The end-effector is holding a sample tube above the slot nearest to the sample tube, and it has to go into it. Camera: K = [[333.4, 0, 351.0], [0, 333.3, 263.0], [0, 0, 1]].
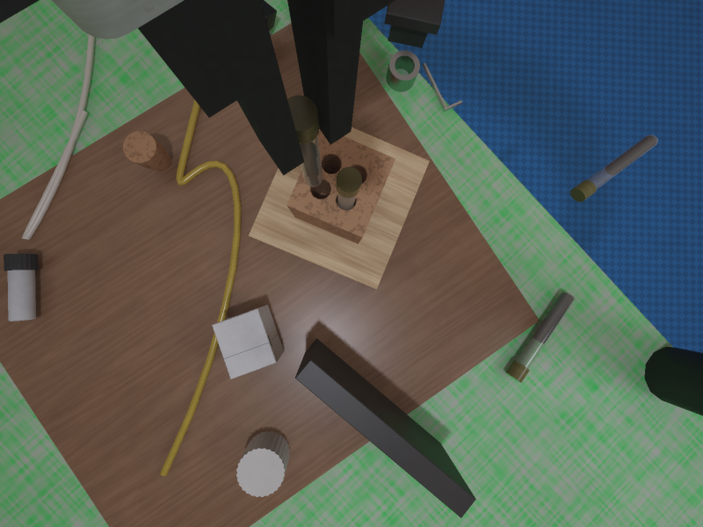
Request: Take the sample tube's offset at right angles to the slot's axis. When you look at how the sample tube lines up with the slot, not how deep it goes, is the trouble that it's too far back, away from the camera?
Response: Yes
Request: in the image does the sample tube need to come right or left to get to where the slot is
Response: right
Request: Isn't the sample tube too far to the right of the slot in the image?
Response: No
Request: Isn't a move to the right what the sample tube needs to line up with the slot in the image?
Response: Yes
